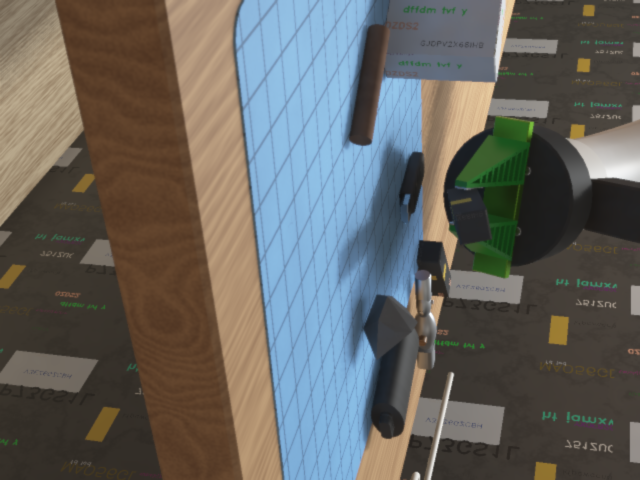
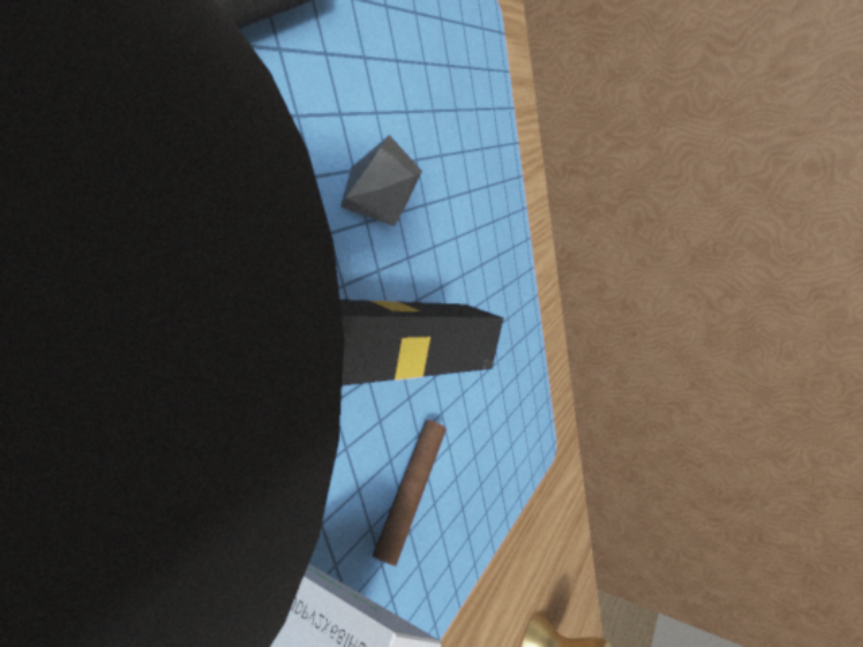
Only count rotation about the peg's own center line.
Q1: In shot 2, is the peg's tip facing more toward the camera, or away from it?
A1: Away
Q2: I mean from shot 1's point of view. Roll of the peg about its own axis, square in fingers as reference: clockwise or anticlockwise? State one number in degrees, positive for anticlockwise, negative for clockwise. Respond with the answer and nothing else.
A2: 19
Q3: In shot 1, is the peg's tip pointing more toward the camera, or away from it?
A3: Toward
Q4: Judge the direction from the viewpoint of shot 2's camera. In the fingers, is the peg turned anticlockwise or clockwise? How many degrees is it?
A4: Clockwise, 19 degrees
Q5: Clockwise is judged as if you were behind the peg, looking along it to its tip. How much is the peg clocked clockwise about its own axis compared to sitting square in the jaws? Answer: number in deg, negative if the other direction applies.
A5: 19
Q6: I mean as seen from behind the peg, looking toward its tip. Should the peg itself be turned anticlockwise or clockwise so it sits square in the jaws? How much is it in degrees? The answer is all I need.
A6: Anticlockwise, 19 degrees
